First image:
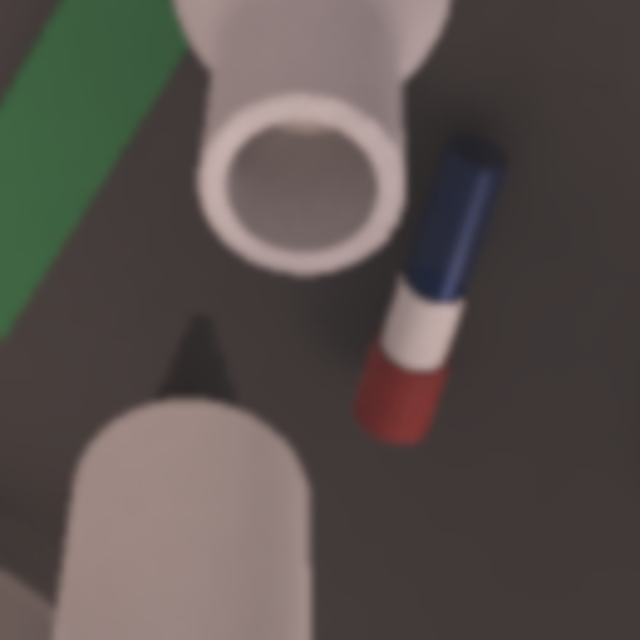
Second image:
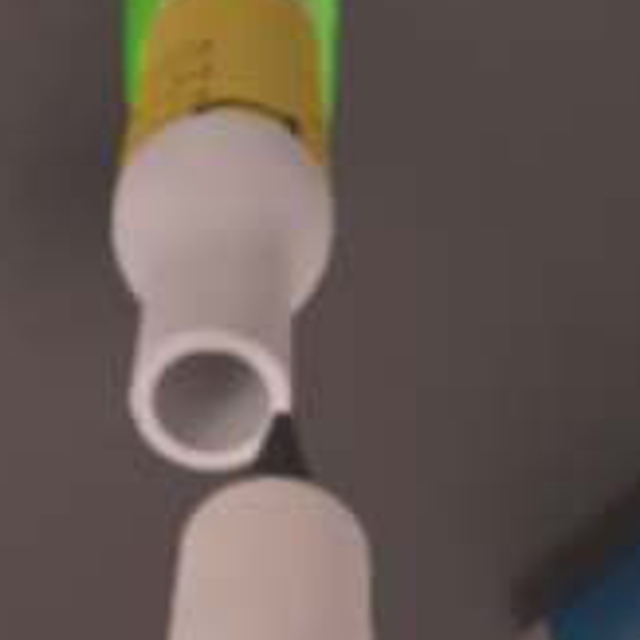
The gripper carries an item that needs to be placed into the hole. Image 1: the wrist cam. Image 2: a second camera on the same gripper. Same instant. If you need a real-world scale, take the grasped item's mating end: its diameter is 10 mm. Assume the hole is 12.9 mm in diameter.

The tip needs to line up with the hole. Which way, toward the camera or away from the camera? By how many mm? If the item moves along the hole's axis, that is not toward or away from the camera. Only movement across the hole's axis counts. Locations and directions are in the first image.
toward, 6 mm
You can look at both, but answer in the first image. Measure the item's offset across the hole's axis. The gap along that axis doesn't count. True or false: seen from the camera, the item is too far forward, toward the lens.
False
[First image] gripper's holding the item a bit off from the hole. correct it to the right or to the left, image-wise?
to the right
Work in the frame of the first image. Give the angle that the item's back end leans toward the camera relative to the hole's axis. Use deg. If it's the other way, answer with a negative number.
+1
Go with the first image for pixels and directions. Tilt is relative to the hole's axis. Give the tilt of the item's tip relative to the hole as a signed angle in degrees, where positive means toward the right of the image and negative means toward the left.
-2°
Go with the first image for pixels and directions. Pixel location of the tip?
[201, 324]
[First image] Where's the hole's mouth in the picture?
[301, 187]
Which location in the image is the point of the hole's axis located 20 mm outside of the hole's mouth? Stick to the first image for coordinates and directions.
[294, 328]
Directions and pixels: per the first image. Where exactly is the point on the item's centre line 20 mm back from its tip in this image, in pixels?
[191, 486]
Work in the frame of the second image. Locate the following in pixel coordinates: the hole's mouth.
[211, 401]
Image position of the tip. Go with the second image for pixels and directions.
[281, 418]
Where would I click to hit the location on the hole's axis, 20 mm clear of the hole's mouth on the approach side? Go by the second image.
[203, 516]
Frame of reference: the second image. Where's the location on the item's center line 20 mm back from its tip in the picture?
[275, 547]
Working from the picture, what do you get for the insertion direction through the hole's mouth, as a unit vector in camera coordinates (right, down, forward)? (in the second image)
[0.03, -0.33, 0.94]
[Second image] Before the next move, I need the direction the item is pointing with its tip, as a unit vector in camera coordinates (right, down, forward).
[0.06, -0.35, 0.94]
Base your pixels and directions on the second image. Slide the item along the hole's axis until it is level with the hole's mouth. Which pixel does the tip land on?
[281, 355]
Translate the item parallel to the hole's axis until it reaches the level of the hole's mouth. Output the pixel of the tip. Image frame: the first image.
[211, 242]
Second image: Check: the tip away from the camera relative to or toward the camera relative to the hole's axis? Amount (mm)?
toward, 6 mm
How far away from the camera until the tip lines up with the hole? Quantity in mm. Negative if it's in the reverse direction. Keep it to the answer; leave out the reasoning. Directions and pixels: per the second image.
+6
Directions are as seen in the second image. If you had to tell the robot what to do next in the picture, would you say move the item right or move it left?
I'd say move it left.
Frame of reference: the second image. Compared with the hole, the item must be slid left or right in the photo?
Left
